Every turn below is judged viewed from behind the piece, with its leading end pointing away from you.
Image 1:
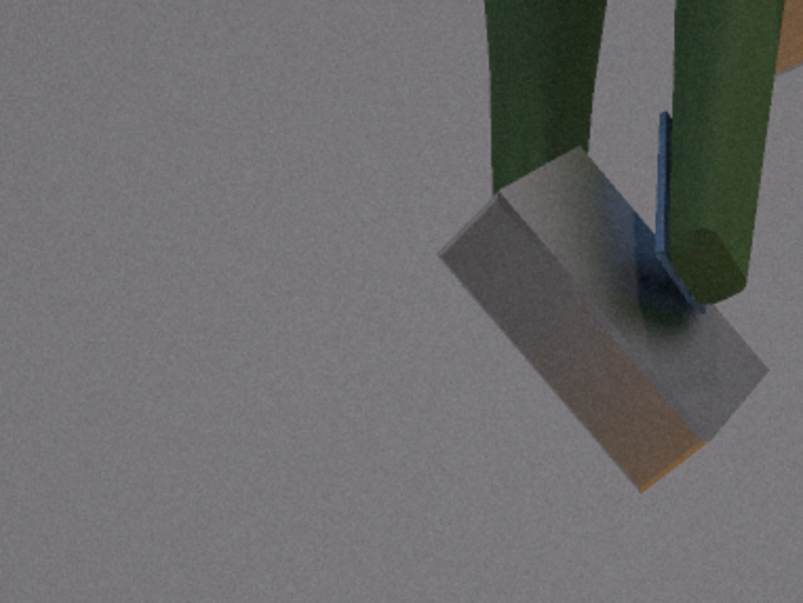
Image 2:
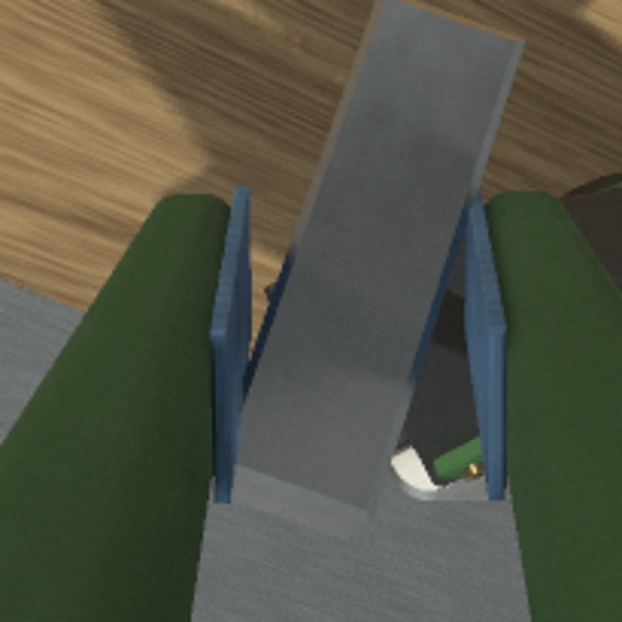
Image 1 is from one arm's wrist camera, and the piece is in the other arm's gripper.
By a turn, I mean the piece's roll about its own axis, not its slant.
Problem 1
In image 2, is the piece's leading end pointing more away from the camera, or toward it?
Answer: away

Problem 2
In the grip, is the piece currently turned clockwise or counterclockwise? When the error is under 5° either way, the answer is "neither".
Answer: clockwise

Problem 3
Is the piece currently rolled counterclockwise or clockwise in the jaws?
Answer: clockwise
